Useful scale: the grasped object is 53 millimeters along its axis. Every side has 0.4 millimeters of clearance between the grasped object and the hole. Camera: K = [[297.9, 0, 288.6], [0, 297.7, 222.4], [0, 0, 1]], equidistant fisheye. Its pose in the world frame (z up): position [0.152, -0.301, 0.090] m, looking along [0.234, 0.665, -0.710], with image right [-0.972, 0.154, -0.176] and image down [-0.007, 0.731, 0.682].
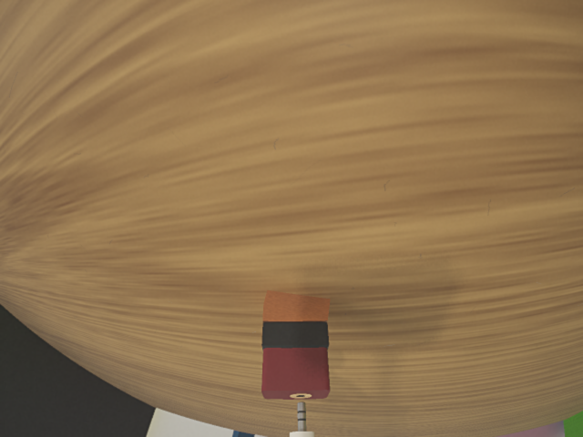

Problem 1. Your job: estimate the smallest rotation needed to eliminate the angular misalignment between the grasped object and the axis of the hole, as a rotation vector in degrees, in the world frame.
[-2, 0, 0]
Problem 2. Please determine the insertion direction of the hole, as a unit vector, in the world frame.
[0.17, -0.03, -0.98]
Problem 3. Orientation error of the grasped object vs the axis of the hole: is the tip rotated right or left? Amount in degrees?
0°
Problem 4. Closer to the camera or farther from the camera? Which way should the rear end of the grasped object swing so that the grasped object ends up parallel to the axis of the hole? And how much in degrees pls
Can't tell exactly from this view: probably between 21° closer and 11° farther. A closer look or another angle would help.
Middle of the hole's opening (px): (300, 396)
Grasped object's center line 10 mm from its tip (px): (302, 424)
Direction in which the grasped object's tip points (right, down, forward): [0.00, -0.66, 0.75]
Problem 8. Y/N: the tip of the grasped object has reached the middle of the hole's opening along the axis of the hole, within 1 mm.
No
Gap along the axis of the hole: 3.4 mm
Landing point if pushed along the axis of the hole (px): (301, 394)
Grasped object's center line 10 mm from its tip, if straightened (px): (301, 424)
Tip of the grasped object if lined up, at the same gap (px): (300, 403)
